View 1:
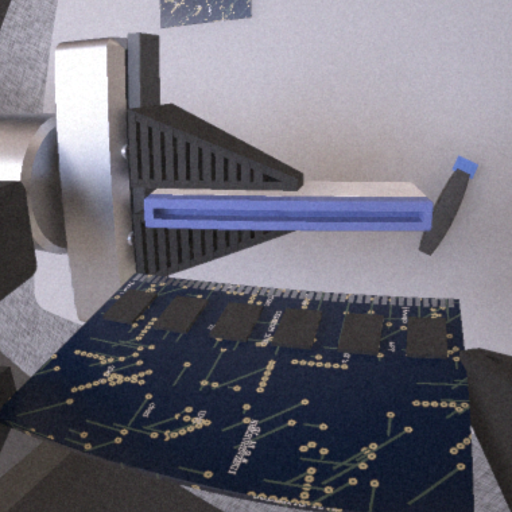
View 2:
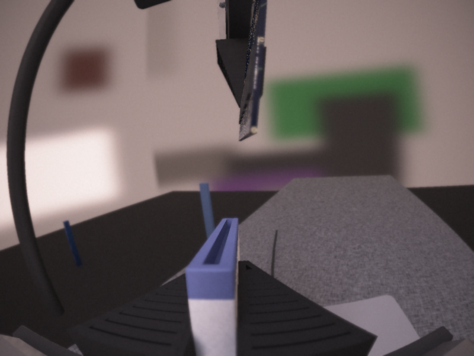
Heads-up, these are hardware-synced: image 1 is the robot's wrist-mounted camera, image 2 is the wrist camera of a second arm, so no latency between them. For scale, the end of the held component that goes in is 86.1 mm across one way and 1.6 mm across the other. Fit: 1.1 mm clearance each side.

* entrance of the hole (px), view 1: (288, 216)
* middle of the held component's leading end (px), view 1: (285, 291)
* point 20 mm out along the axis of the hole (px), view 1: (287, 235)
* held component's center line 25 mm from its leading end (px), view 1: (256, 352)
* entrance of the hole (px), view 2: (224, 230)
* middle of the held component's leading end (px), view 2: (243, 139)
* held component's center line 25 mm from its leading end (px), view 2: (248, 81)
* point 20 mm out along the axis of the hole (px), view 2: (223, 181)
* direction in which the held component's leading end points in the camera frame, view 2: [-0.09, 0.98, 0.15]
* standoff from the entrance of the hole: 37.4 mm
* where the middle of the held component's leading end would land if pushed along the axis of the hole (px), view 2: (246, 230)
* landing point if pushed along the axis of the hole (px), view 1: (287, 242)

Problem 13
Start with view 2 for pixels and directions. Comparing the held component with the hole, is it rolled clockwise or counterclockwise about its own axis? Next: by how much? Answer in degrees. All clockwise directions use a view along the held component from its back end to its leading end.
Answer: counterclockwise, 2°

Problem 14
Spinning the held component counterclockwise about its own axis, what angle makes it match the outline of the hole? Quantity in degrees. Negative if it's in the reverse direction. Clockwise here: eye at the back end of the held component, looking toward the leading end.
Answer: -2

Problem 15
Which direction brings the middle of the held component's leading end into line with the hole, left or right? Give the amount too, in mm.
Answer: left, 8.9 mm

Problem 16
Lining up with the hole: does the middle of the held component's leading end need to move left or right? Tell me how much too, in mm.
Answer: left, 8.9 mm

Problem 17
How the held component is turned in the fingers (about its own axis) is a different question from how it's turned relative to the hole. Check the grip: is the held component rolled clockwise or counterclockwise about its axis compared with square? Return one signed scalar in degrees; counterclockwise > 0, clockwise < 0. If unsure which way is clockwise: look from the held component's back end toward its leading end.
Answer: 2

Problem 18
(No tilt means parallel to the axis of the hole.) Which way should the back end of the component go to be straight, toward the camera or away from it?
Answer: Away from the camera, by 13°.

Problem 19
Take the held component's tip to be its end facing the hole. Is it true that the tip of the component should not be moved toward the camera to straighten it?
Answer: No

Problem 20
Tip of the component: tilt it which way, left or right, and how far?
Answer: 7° to the right

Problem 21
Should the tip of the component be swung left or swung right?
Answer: It should be swung right.
